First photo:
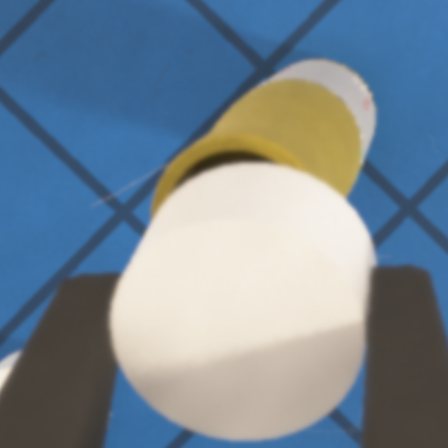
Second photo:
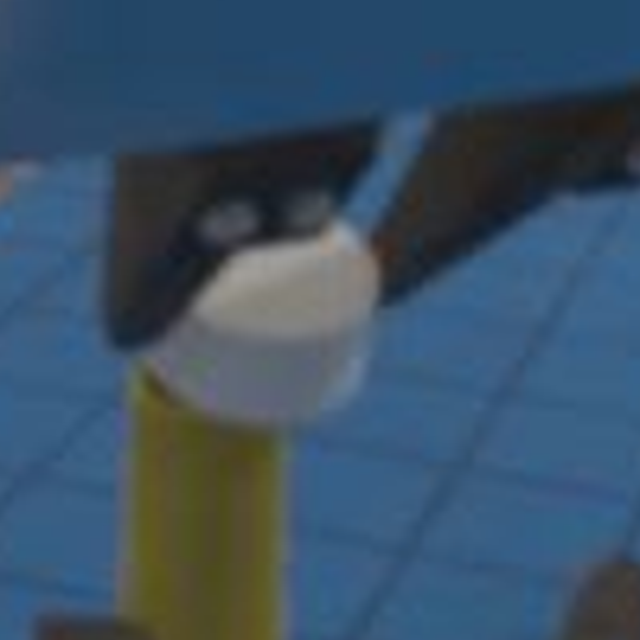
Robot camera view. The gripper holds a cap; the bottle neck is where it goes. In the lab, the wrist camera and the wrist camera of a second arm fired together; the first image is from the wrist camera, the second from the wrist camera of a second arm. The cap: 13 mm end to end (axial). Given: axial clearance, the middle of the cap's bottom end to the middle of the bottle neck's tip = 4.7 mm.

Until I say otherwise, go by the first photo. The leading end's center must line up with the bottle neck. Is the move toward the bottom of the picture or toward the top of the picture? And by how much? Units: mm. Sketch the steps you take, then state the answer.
Leading end at (260, 267), bottle neck at (235, 218)
Gap along the axis ≈ 4.7 mm
Pushed straight on, it lands at (266, 257)
Its miss has a component of 39.2 px toward the bottom of the picture
Scale that way ≈ 9.0 px/mm
Offset = 39.2 / 9.0 = 4.4 mm
Answer: Up, 4.4 mm
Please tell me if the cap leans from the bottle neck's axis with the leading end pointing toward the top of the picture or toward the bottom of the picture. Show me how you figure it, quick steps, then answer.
Leading end at (260, 267)
10 mm back along its center line: (243, 318)
If it were straight, that would be at (247, 291)
The difference has a component of 28.8 px toward the bottom of the picture
At about 10.01 px/mm, that's 28.8 / 10.01 = 2.9 mm
Its back end leans asin(2.9 / 10) = 17° that way, so its leading end points toward the top of the picture
Answer: Up
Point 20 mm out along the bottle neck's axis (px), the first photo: (201, 259)
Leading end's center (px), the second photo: (254, 353)
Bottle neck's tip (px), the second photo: (209, 380)
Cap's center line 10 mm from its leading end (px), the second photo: (265, 284)
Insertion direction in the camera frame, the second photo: [-0.05, 0.95, 0.31]
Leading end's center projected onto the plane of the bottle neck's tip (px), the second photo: (252, 390)
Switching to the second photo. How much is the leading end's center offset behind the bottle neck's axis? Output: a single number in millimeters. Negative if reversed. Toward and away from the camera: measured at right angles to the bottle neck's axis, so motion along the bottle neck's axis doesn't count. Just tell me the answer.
-2.4
